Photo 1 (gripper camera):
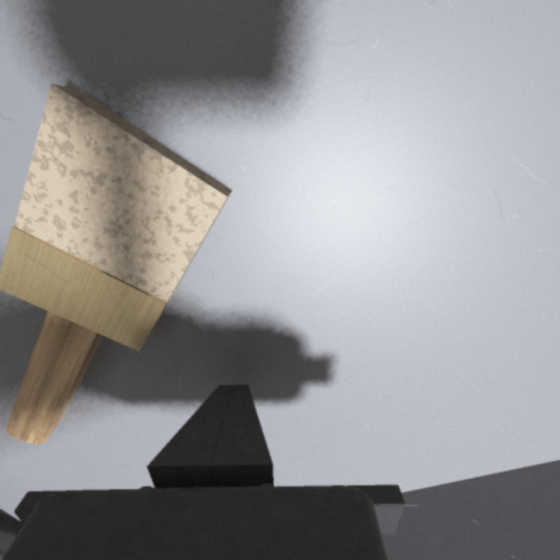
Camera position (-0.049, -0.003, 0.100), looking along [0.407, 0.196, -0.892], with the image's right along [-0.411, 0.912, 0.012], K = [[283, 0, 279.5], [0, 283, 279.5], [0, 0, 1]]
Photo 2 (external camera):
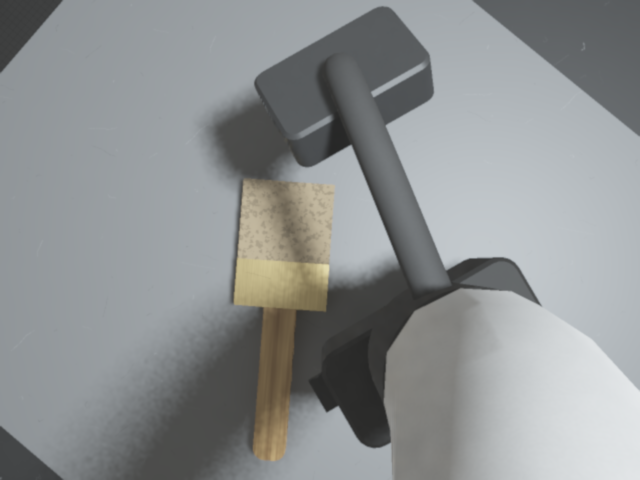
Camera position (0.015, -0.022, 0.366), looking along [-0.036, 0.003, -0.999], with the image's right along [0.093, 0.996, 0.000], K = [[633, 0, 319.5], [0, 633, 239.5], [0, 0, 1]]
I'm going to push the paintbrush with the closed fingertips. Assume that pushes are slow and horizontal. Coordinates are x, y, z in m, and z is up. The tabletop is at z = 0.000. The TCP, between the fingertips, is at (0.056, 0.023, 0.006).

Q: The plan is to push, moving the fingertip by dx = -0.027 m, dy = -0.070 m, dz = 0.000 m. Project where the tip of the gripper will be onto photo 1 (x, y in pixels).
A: (83, 291)

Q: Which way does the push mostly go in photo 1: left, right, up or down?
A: left

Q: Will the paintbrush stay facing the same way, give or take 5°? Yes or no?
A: Yes

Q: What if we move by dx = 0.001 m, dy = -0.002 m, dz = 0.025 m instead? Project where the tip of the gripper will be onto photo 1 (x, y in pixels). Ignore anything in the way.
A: (221, 445)

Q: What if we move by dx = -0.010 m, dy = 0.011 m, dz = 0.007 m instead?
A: (265, 396)

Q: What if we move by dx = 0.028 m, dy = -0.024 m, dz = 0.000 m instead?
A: (169, 415)

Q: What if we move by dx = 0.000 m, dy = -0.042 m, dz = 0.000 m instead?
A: (145, 365)
